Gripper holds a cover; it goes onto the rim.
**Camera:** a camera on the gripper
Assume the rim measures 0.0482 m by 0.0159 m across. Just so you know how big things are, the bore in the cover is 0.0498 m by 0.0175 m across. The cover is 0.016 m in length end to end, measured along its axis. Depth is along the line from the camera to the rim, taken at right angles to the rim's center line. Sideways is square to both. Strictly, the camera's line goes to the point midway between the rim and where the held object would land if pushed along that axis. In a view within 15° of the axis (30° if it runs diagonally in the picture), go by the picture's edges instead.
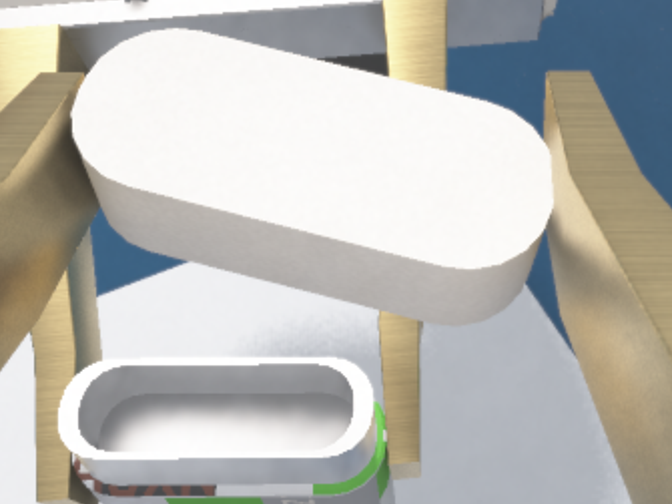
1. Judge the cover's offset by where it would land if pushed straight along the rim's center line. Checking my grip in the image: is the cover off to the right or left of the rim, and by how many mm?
Right, 20.7 mm

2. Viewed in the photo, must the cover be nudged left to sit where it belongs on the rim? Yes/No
Yes

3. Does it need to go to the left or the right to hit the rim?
left

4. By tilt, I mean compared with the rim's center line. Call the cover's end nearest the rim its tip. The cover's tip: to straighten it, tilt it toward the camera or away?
Toward, by 5°.

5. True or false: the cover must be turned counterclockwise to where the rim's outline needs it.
True

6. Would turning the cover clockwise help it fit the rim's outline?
No.

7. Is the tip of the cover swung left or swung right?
It's swung left.

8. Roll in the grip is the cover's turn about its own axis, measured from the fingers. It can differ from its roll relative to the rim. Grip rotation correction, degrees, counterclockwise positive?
+14°
